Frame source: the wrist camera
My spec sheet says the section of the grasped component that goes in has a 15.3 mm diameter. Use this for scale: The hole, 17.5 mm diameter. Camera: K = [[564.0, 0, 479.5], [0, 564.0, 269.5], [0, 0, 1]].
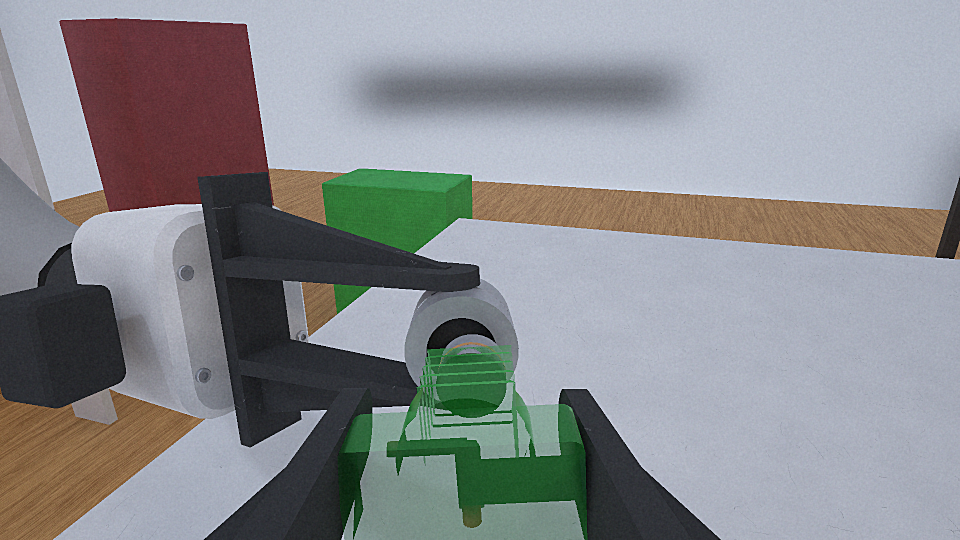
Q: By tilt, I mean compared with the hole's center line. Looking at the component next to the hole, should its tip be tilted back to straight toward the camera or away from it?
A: Its tip should be tilted back away from the camera.
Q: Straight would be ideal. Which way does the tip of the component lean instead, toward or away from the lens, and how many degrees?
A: Toward the lens, 2°
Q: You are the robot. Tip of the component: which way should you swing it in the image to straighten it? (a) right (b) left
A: b
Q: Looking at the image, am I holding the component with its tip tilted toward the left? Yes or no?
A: No
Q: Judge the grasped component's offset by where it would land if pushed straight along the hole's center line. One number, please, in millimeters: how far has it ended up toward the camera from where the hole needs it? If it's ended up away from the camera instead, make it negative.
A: -0.9 mm
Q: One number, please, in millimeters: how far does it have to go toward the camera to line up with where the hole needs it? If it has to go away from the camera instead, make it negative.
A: +0.9 mm
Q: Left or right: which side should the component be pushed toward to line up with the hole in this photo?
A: left
